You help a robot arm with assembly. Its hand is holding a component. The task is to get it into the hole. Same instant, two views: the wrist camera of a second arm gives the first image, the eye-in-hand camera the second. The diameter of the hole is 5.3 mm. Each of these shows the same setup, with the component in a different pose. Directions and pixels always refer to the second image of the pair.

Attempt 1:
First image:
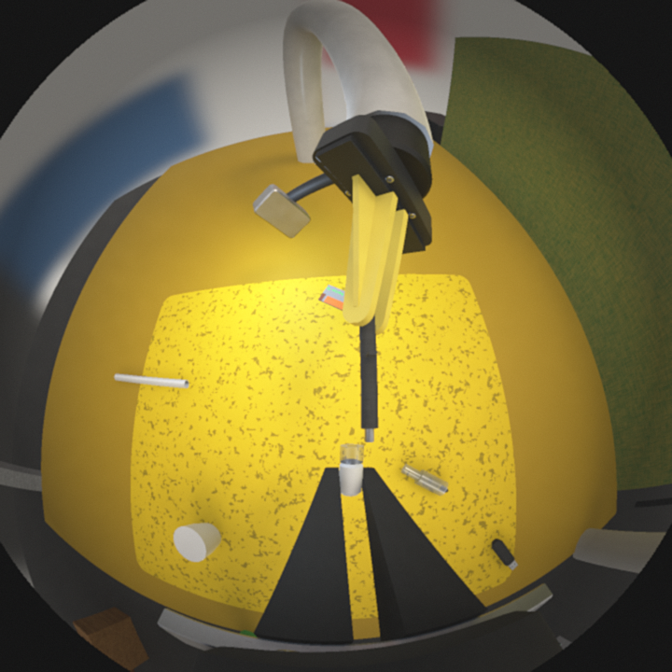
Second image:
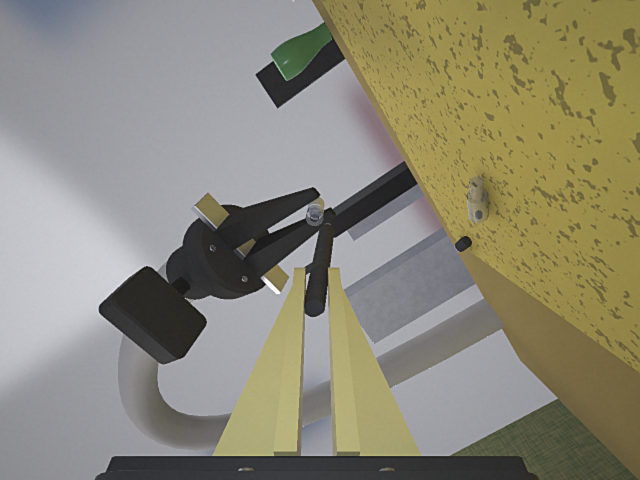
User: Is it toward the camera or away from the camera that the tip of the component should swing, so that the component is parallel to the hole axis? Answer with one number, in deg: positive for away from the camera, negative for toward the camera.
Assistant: -0.3
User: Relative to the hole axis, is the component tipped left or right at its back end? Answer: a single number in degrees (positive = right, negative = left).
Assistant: -3.0
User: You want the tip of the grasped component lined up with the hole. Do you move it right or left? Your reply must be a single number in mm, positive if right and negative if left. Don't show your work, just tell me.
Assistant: -8
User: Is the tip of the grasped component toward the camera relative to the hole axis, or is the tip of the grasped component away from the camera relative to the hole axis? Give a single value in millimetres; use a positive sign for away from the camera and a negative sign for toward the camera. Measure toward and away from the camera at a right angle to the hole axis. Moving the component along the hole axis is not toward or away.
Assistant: 4

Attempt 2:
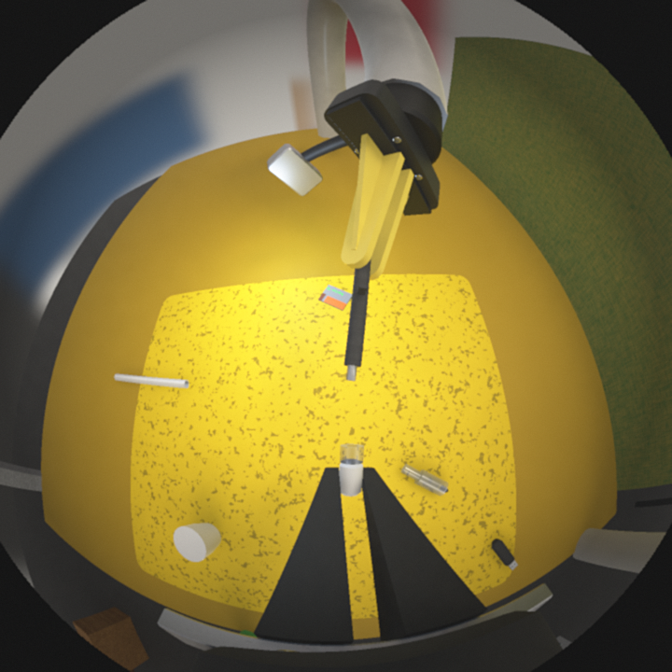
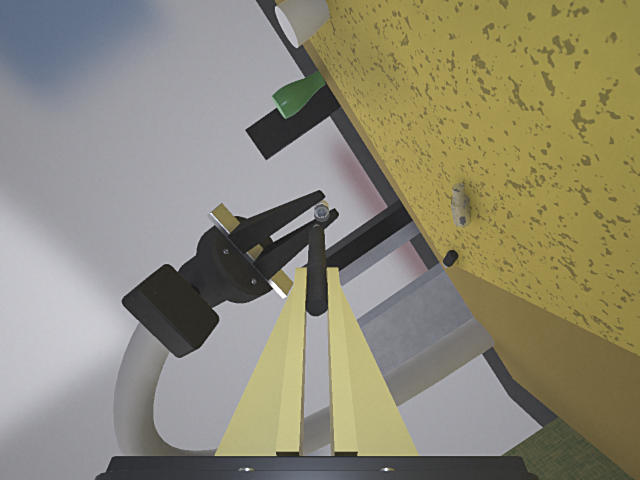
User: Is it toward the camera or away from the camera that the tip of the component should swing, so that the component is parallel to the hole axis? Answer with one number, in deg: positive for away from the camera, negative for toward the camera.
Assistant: 6.5
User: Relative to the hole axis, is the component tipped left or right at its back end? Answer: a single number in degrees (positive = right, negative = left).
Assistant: 0.2
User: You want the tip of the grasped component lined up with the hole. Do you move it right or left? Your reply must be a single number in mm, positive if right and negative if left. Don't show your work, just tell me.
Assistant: 3
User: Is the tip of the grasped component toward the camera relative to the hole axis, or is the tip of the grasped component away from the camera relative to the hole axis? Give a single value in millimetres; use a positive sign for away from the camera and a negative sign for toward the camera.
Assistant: 0

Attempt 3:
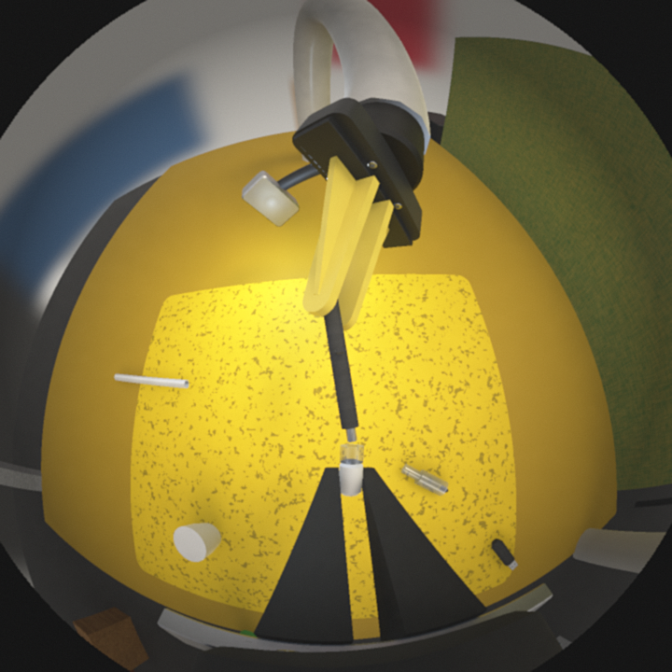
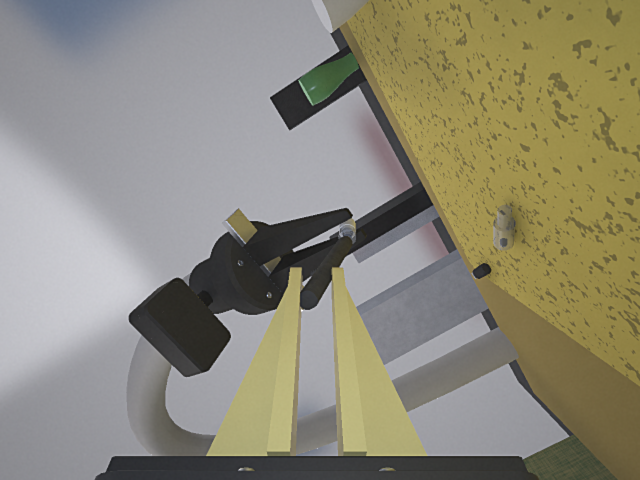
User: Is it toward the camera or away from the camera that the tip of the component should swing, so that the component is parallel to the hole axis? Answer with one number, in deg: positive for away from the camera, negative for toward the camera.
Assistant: -5.6
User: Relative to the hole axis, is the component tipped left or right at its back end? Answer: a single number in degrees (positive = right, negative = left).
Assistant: -11.9
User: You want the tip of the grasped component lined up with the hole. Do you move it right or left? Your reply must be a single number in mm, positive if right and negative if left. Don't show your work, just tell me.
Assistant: 0
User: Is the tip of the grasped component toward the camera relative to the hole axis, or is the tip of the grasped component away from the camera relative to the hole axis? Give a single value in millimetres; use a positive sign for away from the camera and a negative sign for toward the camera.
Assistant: 0

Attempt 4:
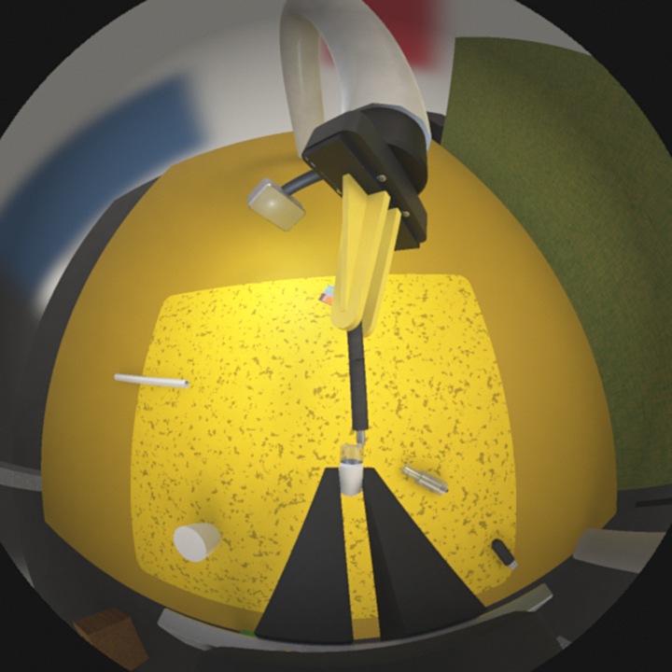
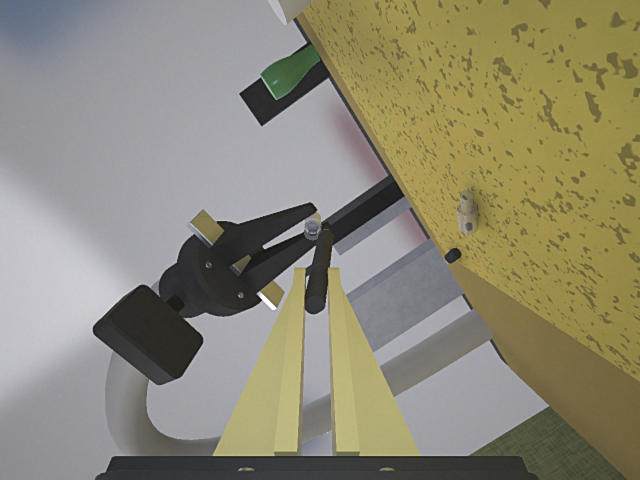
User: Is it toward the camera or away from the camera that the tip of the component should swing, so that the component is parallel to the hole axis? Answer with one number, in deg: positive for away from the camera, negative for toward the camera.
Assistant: -2.2
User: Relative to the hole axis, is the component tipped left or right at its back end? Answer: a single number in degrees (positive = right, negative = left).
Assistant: -5.1
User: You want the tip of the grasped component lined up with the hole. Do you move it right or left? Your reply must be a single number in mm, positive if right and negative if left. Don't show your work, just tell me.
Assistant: -8
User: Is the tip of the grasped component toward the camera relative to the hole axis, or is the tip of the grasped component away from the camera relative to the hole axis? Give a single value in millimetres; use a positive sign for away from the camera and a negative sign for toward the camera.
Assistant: 0

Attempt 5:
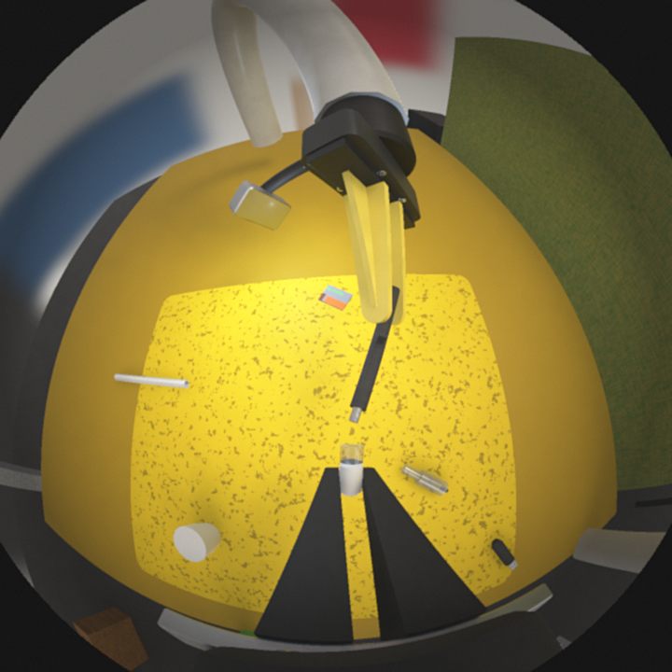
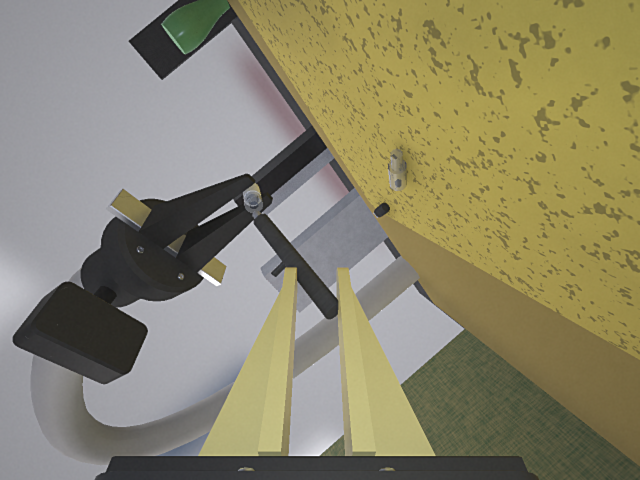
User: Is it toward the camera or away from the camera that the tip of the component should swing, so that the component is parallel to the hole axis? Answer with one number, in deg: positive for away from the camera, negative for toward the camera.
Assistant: 10.4
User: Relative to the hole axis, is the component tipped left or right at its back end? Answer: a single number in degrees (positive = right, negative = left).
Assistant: 17.8
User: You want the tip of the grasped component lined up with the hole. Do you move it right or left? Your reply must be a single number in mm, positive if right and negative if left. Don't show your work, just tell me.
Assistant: 0
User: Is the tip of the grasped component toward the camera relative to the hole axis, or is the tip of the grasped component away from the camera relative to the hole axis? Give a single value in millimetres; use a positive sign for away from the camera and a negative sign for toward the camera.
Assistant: 0

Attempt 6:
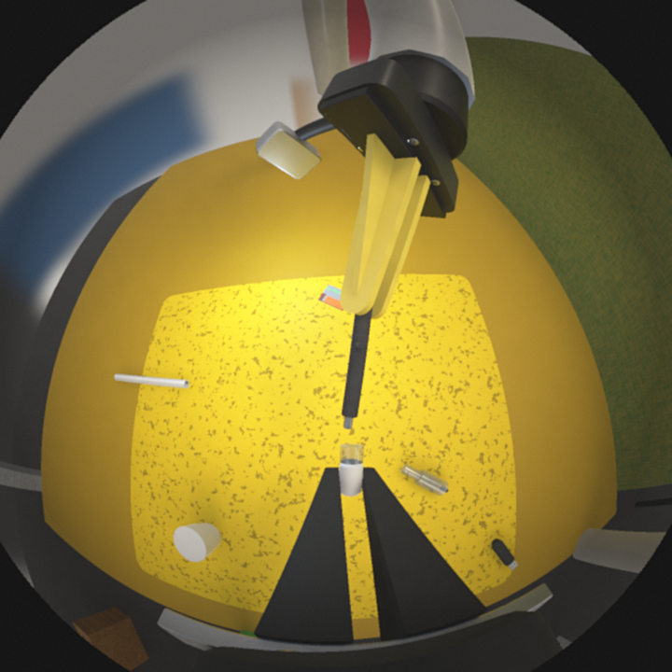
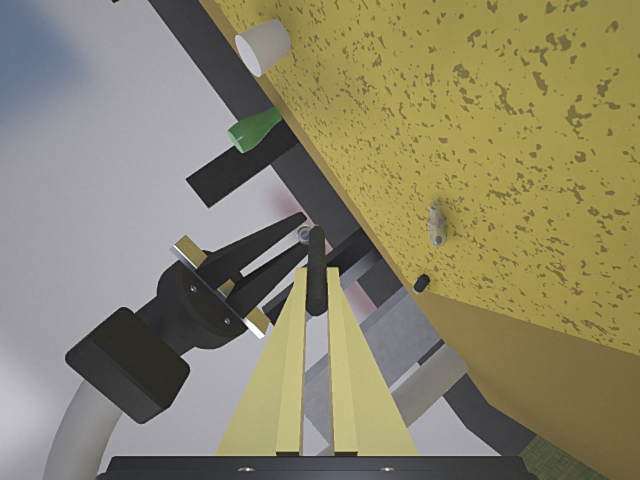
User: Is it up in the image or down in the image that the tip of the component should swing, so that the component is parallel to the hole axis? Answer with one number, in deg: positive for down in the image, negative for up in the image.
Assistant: 14.2
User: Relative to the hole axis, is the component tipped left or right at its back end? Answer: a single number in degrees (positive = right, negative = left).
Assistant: -9.2
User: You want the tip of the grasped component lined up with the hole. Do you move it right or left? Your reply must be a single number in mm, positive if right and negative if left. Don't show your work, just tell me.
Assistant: -5
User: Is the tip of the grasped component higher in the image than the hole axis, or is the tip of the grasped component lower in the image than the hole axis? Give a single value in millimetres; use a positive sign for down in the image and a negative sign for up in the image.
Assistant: -7
